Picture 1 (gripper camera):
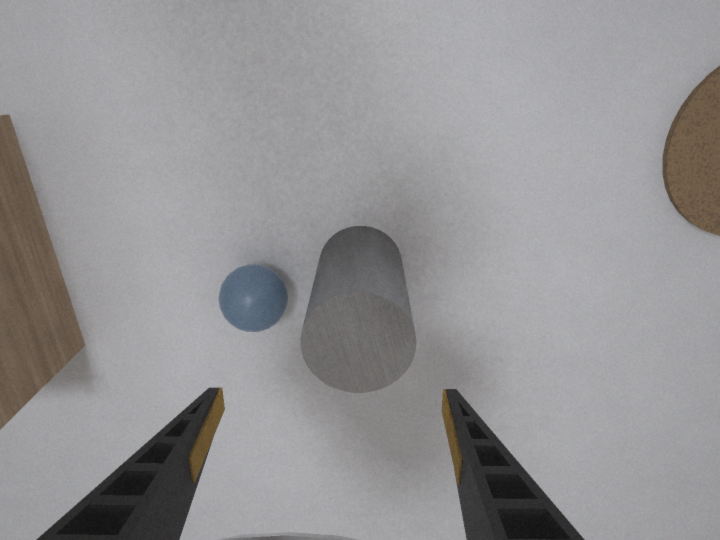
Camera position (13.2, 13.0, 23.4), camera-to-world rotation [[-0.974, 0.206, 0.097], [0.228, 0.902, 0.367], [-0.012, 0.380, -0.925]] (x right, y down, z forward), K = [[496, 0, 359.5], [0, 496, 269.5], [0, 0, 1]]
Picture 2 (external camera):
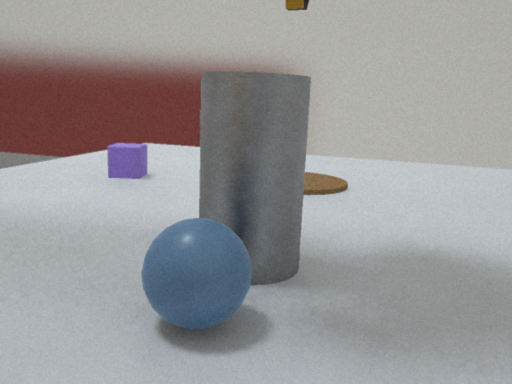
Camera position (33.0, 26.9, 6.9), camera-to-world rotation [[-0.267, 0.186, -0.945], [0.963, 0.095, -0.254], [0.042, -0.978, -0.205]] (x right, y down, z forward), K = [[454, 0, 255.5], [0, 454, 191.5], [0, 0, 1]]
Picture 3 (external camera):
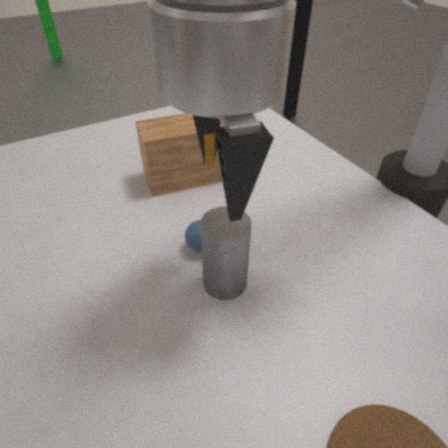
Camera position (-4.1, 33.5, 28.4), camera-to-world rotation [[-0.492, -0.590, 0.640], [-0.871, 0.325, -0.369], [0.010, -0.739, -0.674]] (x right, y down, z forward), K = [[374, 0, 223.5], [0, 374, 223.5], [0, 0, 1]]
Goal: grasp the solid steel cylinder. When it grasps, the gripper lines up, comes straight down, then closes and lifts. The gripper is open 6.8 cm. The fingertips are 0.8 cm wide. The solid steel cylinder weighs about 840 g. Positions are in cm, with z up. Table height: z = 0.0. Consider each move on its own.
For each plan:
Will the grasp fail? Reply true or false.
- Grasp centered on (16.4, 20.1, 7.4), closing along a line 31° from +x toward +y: true
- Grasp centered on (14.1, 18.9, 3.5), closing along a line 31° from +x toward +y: true
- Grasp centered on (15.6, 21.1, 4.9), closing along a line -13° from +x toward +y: false
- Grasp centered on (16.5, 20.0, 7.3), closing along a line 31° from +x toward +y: true
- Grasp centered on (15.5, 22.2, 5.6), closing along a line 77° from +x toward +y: false
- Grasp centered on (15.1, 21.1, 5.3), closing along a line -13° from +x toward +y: false
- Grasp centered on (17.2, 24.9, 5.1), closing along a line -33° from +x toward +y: true
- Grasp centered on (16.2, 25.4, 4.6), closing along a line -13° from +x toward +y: true
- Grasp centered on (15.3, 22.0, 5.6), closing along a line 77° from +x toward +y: false
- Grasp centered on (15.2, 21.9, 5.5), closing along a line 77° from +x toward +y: false
